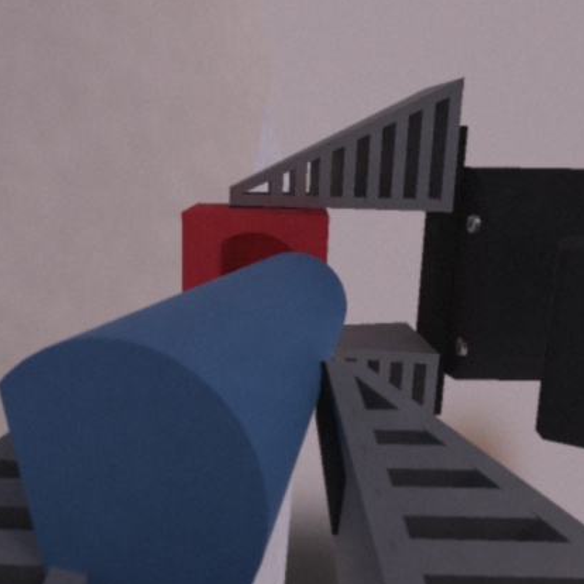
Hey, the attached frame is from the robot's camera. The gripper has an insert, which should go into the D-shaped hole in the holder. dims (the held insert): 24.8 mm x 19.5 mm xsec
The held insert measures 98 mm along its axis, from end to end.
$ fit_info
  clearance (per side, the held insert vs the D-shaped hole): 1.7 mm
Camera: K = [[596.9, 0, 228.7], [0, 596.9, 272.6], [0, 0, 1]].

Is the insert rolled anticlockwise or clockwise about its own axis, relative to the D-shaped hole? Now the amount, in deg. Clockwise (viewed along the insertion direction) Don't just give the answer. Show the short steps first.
Across its leading end, its midline runs from (281, 253) to (304, 355)
Matched to the D-shaped hole, that would run from (295, 252) to (290, 356)
So it's rolled about 16° anticlockwise
So: 16° anticlockwise
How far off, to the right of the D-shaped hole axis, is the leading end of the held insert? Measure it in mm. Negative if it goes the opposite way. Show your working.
Leading end at (293, 304), D-shaped hole at (252, 285)
Gap along the axis ≈ 17.3 mm
Pushed straight in, it lands at (293, 287)
Its miss has a component of 40.7 px to the right
Scale that way ≈ 3.8 px/mm
Offset = 40.7 / 3.8 = 10.7 mm
So: 10.7
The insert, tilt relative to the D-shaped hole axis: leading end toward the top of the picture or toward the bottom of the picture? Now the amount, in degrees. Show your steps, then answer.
Leading end at (293, 304)
50 mm back along its center line: (246, 353)
If it were straight, that would be at (291, 388)
The difference has a component of 31.2 px toward the top of the picture
At about 6.16 px/mm, that's 31.2 / 6.16 = 5.1 mm
Its back end leans asin(5.1 / 50) = 6° that way, so its leading end points toward the bottom of the picture
So: 6° down
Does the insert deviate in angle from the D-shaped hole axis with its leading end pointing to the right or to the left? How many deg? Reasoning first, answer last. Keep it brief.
Leading end at (293, 304)
50 mm back along its center line: (246, 353)
If it were straight, that would be at (291, 388)
The difference has a component of 45.3 px to the left
At about 6.53 px/mm, that's 45.3 / 6.53 = 6.9 mm
Its back end leans asin(6.9 / 50) = 8° that way, so its leading end points to the right
So: 8° right
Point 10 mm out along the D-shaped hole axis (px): (250, 295)
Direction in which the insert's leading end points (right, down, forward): [0.25, -0.10, 0.96]
